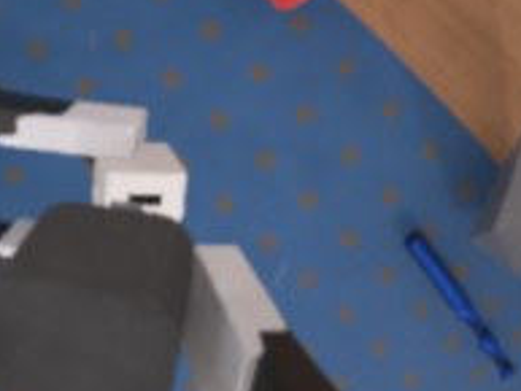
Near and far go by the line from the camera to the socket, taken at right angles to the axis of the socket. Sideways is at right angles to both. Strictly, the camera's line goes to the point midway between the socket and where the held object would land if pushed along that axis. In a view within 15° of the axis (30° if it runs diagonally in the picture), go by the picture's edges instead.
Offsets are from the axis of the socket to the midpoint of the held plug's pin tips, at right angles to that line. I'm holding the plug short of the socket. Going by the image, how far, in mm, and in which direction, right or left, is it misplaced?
4.0 mm, left
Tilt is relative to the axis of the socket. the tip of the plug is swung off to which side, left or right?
right
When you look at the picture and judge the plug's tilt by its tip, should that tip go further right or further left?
The tip should go further left.
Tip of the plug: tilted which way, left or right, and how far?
14° to the right
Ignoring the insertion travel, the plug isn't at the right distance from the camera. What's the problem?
It's too close to the camera.
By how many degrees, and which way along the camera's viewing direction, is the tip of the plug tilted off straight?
8° away from the camera
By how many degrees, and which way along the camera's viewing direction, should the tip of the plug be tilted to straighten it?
8° toward the camera
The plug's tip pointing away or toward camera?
away
